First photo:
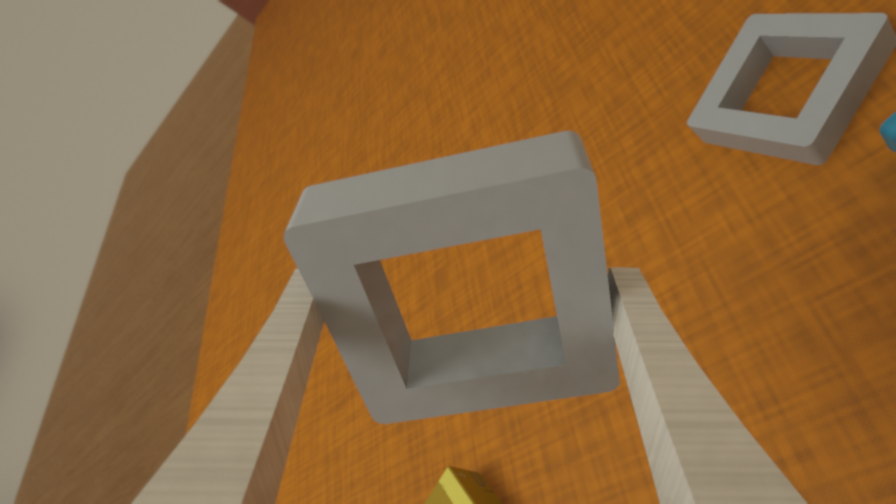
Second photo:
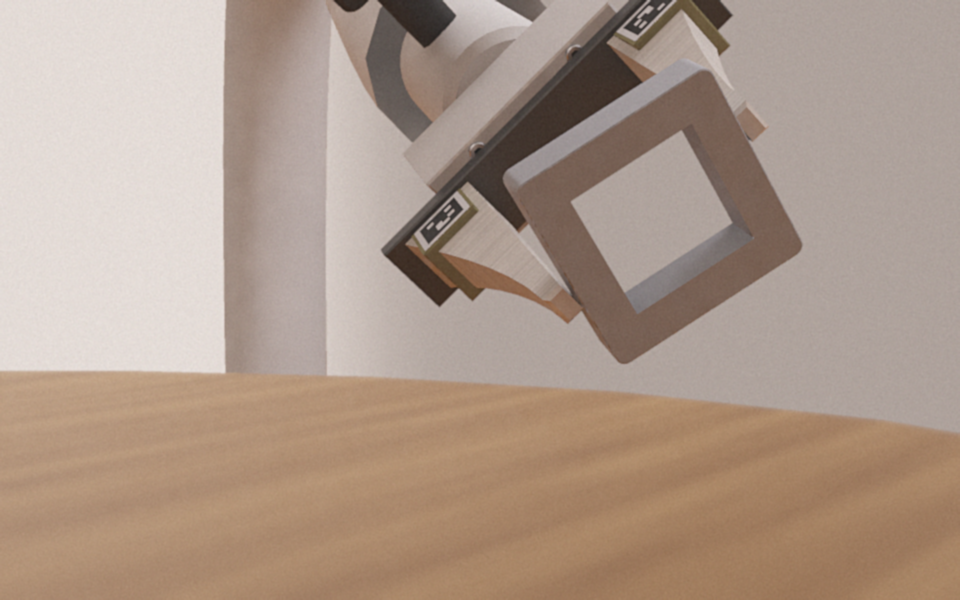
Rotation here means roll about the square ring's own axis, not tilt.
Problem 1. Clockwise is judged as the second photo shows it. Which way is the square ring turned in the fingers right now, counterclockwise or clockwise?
clockwise
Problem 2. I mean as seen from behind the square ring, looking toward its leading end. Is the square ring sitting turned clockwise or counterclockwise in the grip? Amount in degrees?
counterclockwise, 13°
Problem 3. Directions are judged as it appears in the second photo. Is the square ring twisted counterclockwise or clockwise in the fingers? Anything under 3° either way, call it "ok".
clockwise
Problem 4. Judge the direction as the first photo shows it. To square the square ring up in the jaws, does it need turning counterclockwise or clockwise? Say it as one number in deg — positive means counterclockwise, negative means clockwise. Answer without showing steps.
-13
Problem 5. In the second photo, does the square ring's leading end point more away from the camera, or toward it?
toward
